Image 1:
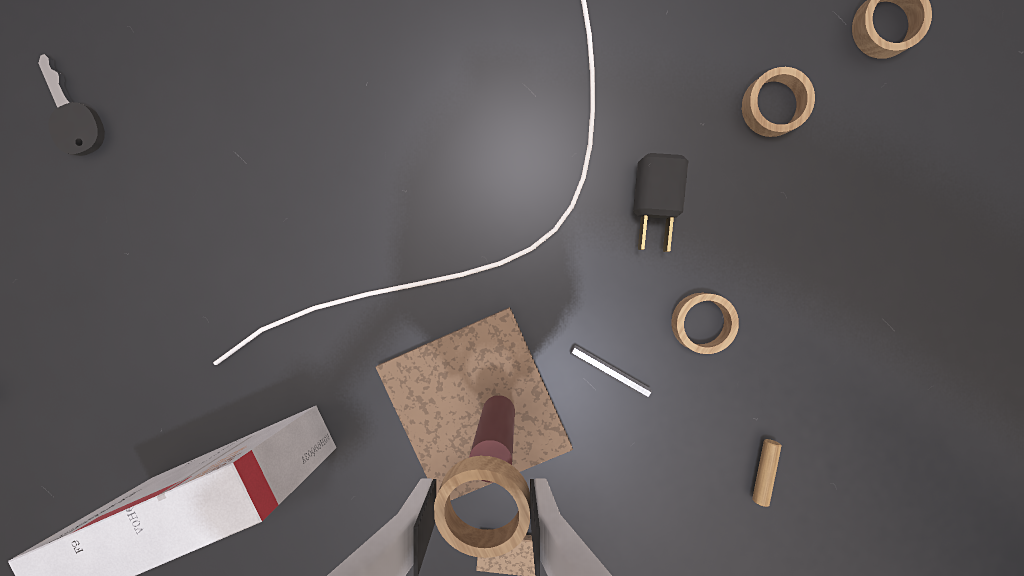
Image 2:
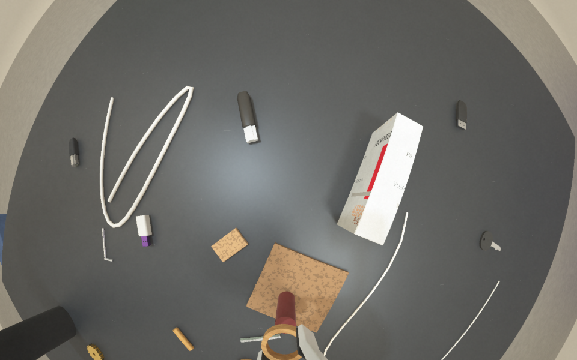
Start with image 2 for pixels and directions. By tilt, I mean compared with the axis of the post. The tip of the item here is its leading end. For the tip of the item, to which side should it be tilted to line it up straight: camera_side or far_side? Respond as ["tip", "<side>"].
["tip", "camera_side"]
